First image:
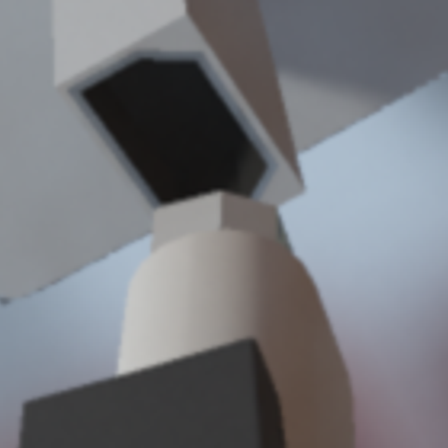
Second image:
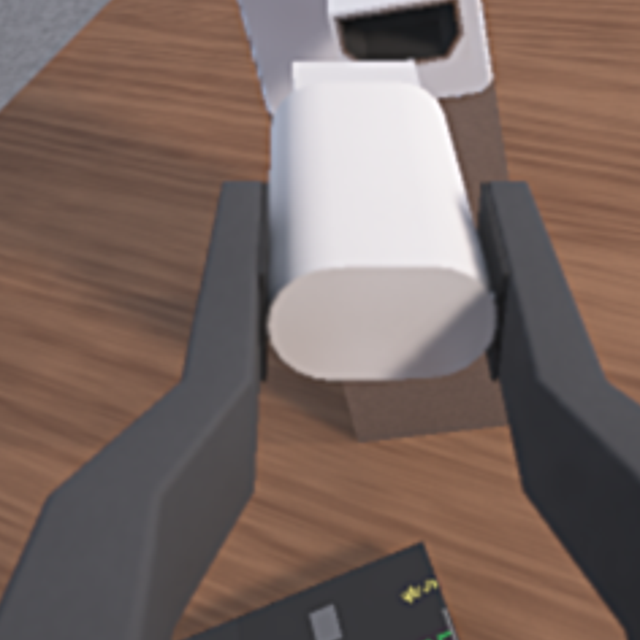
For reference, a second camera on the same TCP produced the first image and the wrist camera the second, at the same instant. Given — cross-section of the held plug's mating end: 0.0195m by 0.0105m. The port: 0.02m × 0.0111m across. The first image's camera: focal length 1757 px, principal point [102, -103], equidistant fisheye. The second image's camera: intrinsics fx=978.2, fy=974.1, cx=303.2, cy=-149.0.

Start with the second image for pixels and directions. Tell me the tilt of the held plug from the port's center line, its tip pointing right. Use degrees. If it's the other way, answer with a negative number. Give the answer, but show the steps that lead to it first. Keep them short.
Tip at [352, 89]
30 mm back along its center line: [368, 209]
If it were straight, that would be at [359, 229]
The difference has a component of 10.8 px right
At about 7.42 px/mm, that's 10.8 / 7.42 = 1.5 mm
Its tail end leans asin(1.5 / 30) = 3° that way, so its tip points left
Answer: -3

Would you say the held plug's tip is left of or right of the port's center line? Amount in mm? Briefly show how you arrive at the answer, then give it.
Tip at [352, 89], port at [401, 36]
Gap along the axis ≈ 12.2 mm
Pushed straight in, it lands at [350, 45]
Its miss has a component of 50.9 px left
Scale that way ≈ 5.75 px/mm
Offset = 50.9 / 5.75 = 8.9 mm
Answer: Left, 8.9 mm

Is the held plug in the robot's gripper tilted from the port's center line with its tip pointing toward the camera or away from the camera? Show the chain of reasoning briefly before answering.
If it were straight, the held plug would be seen about 38° from end-on
It's seen about 32° from end-on
Its tail end leans 38 - 32 = 6° toward the camera, so its tip points away from the camera
Answer: Away

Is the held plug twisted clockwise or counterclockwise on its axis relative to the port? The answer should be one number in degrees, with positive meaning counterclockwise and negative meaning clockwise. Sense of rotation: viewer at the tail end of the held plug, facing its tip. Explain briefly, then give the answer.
Across its tip, its midline runs from [293, 90] to [412, 88]
Matched to the port, that would run from [294, 100] to [411, 78]
So it's rolled about 12° clockwise
Answer: -12

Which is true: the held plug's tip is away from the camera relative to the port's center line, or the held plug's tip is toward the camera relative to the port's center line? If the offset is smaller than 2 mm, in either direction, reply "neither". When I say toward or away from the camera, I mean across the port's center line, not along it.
neither

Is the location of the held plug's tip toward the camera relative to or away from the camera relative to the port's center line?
Away
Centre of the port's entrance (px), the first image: [183, 141]
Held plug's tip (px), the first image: [243, 277]
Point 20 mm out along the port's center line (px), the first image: [200, 260]
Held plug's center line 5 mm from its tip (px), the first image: [242, 310]
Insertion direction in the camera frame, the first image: [-0.03, -0.39, 0.92]
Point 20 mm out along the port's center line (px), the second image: [410, 111]
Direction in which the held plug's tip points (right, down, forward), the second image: [-0.02, -0.31, 0.95]
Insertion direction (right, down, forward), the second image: [0.02, -0.41, 0.91]
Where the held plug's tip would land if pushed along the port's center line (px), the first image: [231, 205]

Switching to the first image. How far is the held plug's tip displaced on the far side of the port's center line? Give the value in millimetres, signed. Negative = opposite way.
+8.2

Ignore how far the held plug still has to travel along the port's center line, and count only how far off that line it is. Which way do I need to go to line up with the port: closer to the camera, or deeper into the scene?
Closer to the camera.
